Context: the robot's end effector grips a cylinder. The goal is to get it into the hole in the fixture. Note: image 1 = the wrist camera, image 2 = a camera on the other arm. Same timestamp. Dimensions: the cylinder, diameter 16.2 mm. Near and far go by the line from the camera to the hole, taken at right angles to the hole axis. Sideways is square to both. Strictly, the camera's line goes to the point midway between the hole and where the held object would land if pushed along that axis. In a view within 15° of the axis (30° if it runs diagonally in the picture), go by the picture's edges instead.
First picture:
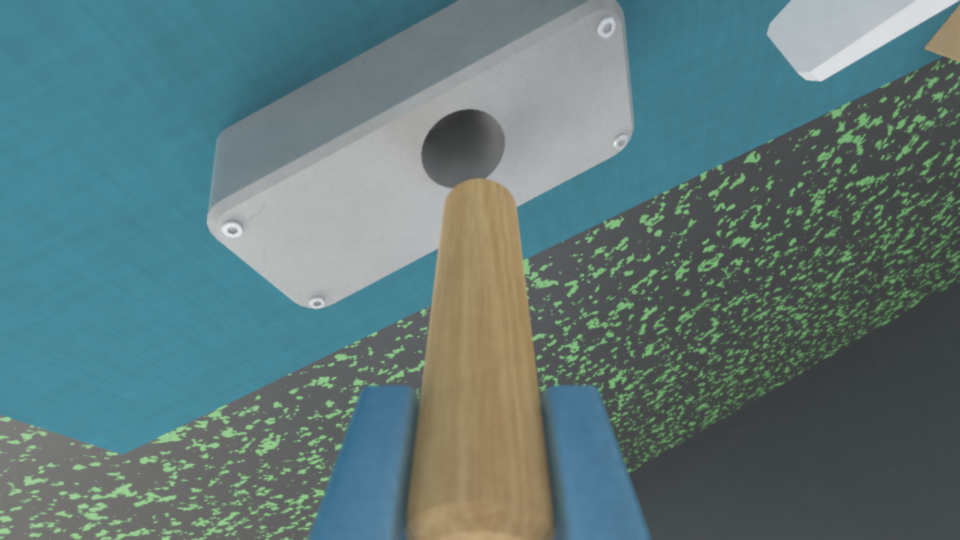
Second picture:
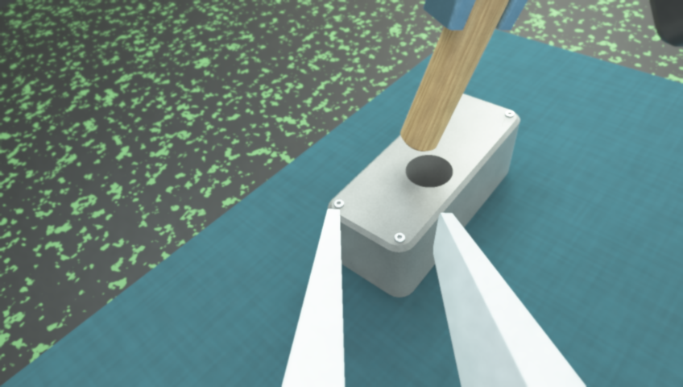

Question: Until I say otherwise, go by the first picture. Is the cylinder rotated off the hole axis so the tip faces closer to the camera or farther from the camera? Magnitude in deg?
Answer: 14.1° farther
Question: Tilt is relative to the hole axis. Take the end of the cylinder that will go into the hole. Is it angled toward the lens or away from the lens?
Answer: Away from the lens
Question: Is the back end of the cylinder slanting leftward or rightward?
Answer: It slants leftward.
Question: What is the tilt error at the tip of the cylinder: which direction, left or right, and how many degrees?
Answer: Right, 14.4°
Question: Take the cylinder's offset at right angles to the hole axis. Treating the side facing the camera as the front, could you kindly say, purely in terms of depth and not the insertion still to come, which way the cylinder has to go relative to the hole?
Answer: Toward the front
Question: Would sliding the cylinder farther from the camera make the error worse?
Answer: Yes
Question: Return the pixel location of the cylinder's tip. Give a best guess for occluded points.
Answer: (479, 206)
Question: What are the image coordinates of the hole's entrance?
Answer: (464, 151)
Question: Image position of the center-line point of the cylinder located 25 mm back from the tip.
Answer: (479, 279)
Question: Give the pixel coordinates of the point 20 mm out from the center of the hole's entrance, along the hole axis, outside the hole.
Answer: (495, 202)
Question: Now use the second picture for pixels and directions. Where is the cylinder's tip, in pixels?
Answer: (417, 142)
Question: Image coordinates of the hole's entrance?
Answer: (429, 170)
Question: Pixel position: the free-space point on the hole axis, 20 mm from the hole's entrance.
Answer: (431, 134)
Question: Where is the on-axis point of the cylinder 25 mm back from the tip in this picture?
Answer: (440, 90)
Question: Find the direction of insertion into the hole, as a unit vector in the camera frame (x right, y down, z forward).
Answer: [0.10, 0.67, 0.73]
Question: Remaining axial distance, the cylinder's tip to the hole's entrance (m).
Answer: 0.0101 m
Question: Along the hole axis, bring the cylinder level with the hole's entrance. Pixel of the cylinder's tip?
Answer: (416, 159)
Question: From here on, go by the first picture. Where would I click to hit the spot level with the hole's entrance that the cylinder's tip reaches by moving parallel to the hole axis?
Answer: (466, 182)
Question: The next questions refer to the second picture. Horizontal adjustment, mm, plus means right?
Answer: 5.4 mm
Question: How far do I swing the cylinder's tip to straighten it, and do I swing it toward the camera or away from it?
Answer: 6.8°, away from the camera
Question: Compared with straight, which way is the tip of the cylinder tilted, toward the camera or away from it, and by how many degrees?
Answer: Toward the camera, 6.8°
